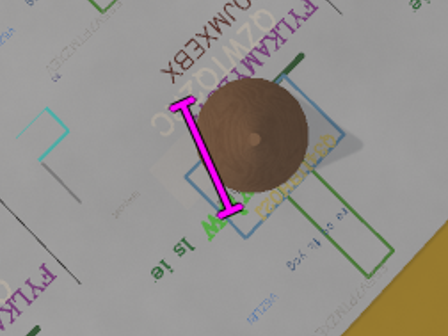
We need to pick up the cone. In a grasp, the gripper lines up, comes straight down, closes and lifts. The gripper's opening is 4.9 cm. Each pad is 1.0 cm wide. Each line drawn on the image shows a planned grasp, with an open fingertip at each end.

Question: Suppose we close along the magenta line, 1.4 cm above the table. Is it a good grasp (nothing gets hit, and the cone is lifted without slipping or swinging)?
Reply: No.
